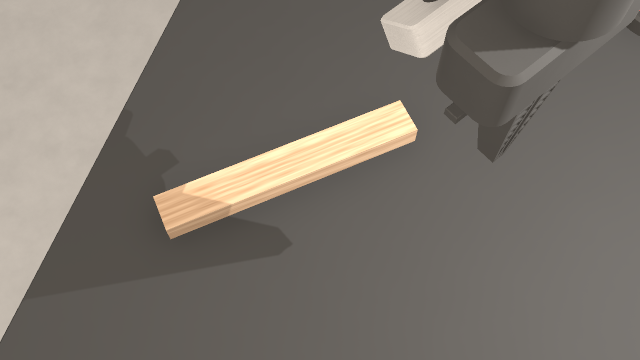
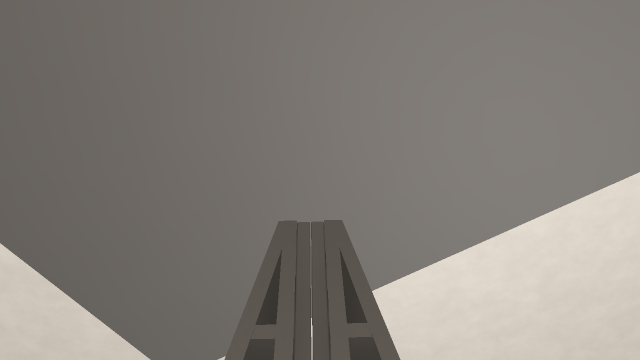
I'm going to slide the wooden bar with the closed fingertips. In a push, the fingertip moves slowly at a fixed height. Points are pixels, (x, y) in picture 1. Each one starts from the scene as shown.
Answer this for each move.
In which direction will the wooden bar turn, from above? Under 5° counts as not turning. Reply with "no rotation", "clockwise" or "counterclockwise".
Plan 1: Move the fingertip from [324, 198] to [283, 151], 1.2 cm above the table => counterclockwise
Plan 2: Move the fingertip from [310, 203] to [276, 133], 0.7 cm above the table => counterclockwise
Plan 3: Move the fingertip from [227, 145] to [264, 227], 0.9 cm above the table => counterclockwise
